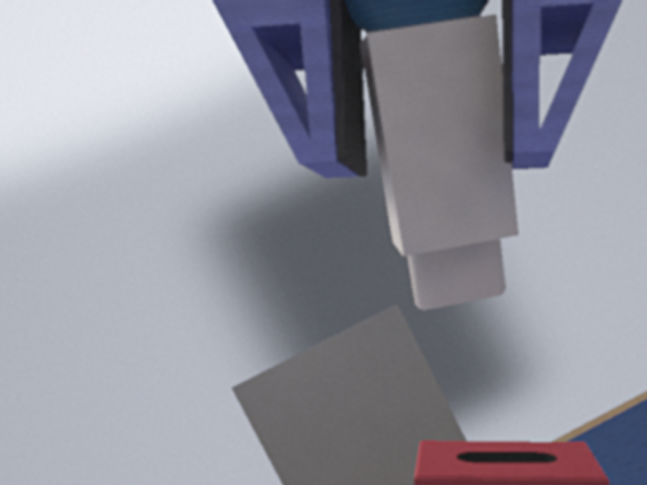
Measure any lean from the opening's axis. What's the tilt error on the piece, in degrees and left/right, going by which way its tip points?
8° right
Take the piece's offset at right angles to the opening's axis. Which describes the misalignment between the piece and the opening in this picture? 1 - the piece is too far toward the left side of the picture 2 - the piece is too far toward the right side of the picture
1
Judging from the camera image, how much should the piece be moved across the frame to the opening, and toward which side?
6.6 mm toward the right
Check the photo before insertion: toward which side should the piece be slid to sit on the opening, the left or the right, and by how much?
The right, 6.6 mm
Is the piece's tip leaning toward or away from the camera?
It's leaning away from the camera.
